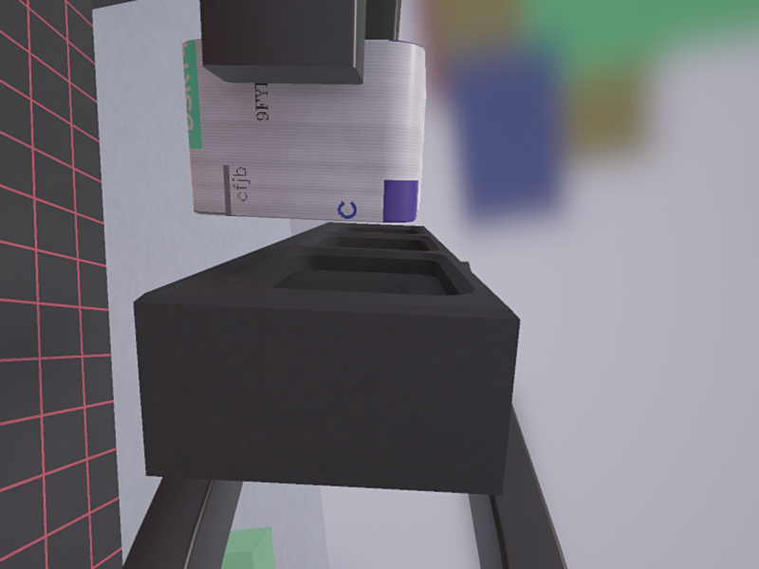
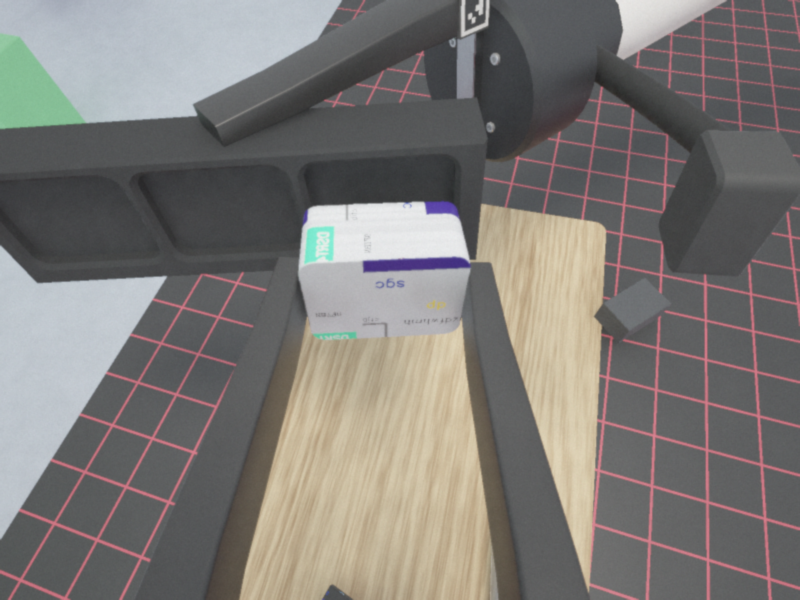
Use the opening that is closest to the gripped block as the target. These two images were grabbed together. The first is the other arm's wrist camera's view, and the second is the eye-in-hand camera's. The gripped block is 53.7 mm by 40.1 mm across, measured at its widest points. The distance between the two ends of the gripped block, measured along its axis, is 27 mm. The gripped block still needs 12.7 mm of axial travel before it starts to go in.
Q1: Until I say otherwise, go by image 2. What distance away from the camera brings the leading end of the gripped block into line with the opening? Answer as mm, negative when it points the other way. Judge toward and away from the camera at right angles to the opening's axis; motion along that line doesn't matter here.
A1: -7.4
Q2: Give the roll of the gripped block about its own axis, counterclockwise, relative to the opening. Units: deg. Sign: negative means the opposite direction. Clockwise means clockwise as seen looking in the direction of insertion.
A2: -4
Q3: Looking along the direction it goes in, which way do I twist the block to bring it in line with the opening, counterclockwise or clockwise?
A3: Twist it 4° counterclockwise.
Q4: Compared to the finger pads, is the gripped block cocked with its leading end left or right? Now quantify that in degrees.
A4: left, 5°
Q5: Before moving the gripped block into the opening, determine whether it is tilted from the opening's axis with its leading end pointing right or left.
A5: left
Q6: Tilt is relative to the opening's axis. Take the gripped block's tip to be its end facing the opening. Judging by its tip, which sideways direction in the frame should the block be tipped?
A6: Right
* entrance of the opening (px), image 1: (360, 264)
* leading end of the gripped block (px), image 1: (329, 207)
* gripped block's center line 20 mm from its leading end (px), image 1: (329, 113)
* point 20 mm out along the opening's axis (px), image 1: (362, 175)
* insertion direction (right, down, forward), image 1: [-0.04, 0.98, 0.20]
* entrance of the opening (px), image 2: (382, 209)
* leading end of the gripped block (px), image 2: (382, 246)
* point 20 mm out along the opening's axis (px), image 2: (382, 245)
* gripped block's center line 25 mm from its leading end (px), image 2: (385, 297)
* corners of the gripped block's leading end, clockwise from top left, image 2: (301, 206), (459, 200), (448, 280), (316, 285)
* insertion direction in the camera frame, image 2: [-0.02, -0.76, 0.65]
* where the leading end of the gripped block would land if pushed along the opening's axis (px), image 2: (382, 224)
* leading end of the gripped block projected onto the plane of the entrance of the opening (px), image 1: (328, 262)
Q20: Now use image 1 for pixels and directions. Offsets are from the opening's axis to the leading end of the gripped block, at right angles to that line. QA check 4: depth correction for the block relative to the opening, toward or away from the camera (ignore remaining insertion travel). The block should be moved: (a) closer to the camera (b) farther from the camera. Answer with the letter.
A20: a
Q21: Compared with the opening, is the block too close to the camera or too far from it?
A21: Too far
